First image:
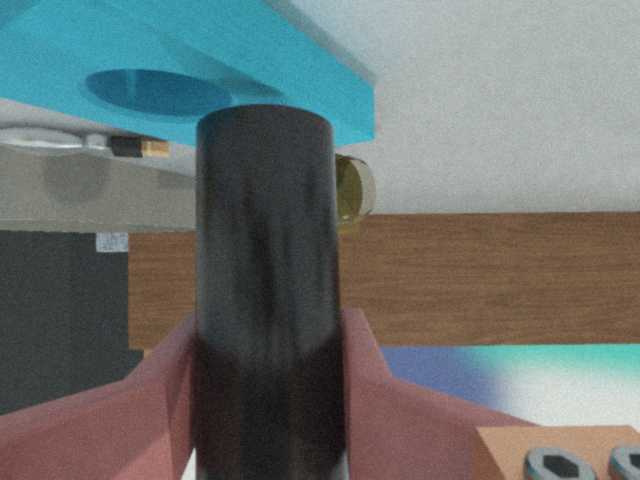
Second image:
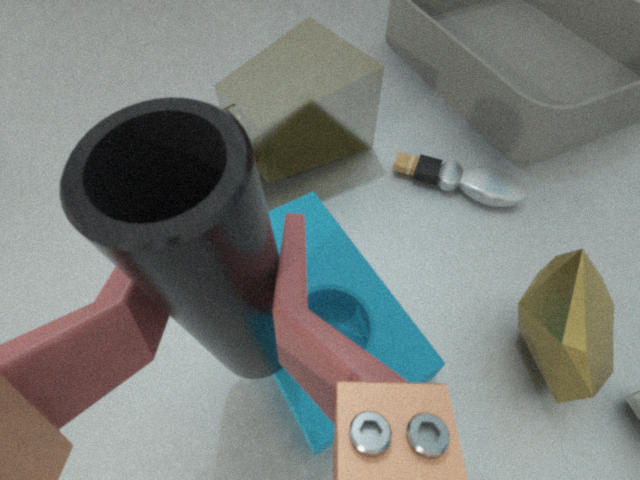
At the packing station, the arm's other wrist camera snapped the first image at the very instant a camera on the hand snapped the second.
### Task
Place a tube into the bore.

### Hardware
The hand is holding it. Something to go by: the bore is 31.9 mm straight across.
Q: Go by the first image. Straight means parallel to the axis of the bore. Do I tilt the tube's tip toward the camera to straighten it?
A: Yes.
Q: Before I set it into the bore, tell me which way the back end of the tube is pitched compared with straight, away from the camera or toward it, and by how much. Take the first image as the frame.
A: Toward the camera by 6°
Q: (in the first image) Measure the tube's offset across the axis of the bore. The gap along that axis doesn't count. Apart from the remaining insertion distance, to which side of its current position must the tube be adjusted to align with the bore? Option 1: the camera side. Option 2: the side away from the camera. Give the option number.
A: 2
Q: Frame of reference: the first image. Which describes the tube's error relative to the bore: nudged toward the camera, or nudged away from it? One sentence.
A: It's nudged toward the camera.
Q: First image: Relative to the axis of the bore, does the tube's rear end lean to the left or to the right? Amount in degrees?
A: 0°
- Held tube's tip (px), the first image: (266, 134)
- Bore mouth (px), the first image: (163, 101)
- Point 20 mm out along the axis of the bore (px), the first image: (163, 186)
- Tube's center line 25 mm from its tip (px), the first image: (268, 252)
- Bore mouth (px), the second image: (329, 324)
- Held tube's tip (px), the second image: (257, 336)
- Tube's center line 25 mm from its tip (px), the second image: (243, 313)
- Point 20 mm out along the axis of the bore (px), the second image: (330, 301)
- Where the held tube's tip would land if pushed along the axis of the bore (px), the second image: (260, 347)
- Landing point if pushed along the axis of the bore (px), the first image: (265, 83)
